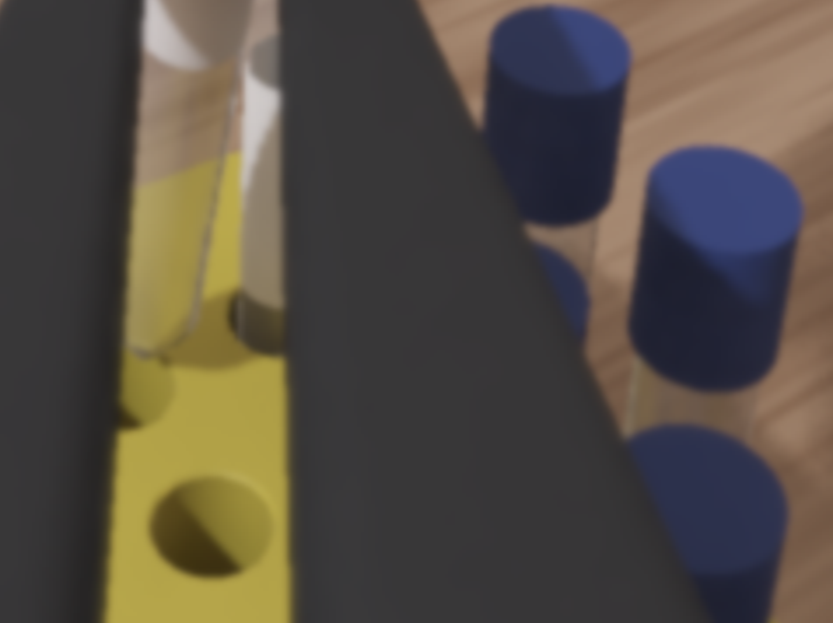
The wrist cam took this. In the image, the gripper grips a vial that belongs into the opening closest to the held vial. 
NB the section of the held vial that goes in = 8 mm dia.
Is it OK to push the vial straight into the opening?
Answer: Not yet. Swing the vial's top 4° left and 16° farther from the camera, pivoting on its tip. Shift the vial 2.3 mm left and 2.1 mm closer to the camera. Then push it straight in.
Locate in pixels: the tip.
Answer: (145, 350)
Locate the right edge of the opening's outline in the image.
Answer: (176, 382)
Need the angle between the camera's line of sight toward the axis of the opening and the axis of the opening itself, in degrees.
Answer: 44°
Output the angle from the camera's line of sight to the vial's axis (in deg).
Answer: 29°
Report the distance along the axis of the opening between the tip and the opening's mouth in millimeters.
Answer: 1.7 mm
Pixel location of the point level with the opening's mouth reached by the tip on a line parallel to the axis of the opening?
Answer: (145, 364)
